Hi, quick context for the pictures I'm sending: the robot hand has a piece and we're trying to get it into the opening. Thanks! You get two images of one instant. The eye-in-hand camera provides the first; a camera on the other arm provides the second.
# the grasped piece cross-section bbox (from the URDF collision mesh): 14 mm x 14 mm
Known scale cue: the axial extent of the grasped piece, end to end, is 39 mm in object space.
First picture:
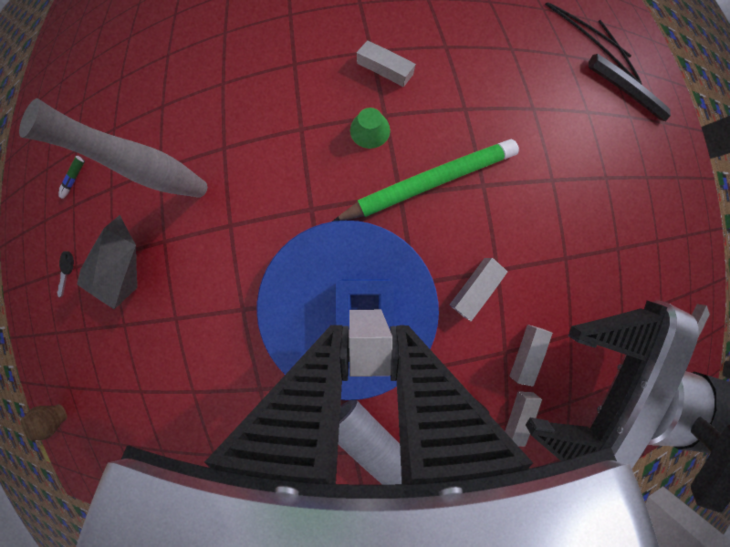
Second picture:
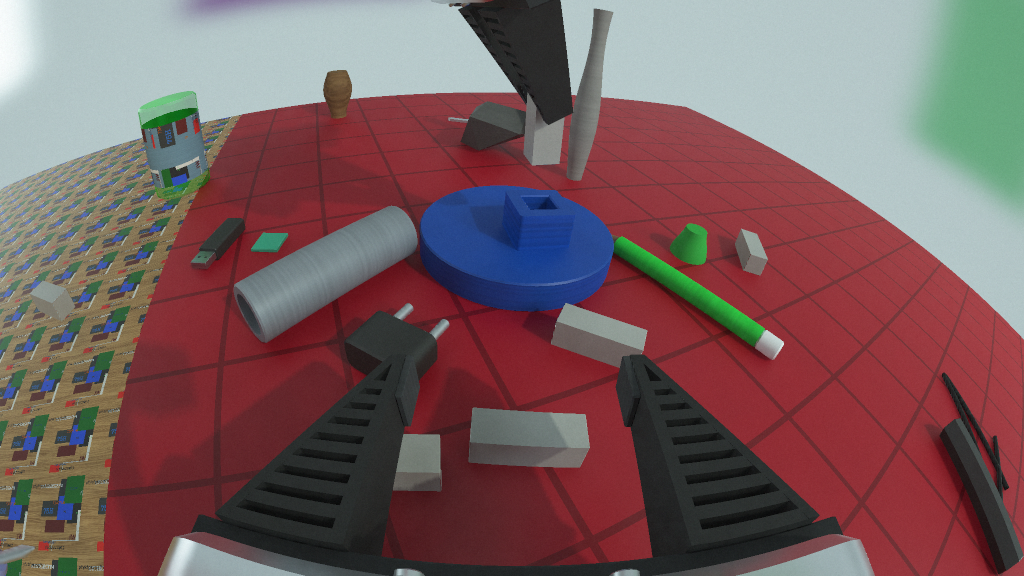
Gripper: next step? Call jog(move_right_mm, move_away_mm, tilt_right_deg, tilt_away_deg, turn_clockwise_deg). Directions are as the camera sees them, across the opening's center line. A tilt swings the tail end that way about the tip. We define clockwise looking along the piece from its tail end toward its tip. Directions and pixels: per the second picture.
jog(2.7, 1.9, 3, 5, 0)
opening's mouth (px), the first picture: (364, 309)
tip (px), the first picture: (365, 324)
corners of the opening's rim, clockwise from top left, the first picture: (349, 295), (379, 295), (379, 324), (350, 324)
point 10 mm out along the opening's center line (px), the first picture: (364, 312)
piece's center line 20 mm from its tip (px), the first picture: (367, 339)
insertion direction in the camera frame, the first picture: [0.01, -0.03, 1.00]
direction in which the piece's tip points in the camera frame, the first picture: [-0.04, -0.12, 0.99]
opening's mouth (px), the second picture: (539, 202)
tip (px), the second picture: (541, 159)
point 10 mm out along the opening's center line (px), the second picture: (542, 184)
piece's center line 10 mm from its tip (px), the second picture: (542, 140)
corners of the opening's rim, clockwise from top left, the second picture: (521, 195), (548, 195), (558, 208), (530, 209)
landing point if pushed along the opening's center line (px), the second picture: (534, 202)
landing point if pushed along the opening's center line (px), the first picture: (366, 315)

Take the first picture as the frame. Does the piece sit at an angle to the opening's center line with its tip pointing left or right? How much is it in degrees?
3° left

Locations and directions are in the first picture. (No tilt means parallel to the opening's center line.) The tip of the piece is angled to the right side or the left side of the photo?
It is angled to the left side.
